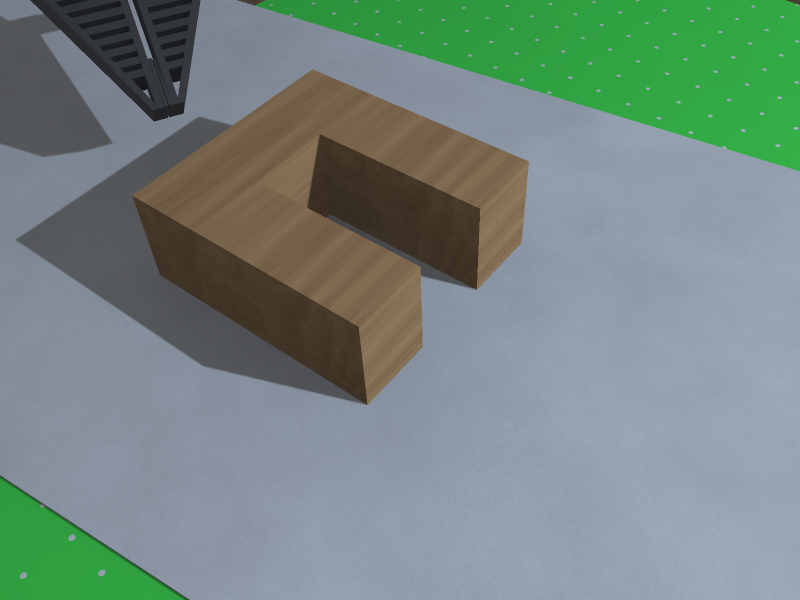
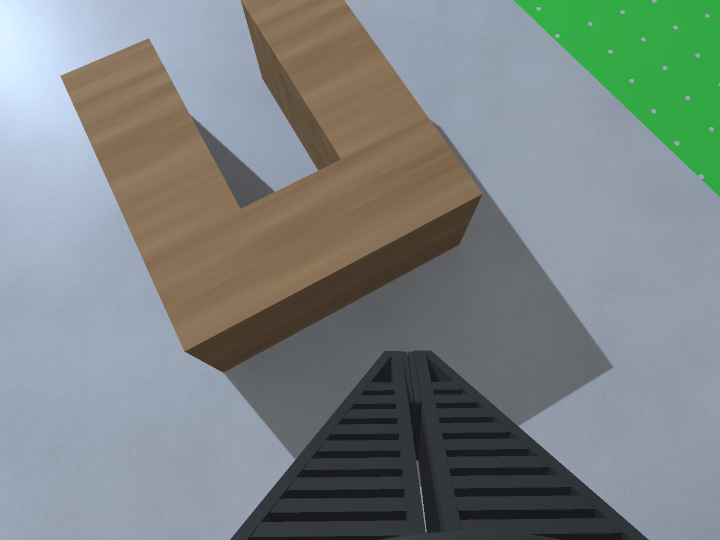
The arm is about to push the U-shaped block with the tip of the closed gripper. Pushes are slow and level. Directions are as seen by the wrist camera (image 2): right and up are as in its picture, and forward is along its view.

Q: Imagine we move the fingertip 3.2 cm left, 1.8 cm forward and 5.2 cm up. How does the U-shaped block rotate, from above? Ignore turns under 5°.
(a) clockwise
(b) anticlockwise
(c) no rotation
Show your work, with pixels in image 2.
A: The push goes from [406, 379] to [280, 172].
In image 2, it goes mostly up.
The center of mass is at [278, 176]. Projected to the push's height, it's at [272, 155].
The push's line passes through the center of mass.
Pushing up, through the center of mass, slides it with almost no turn.
Answer: c
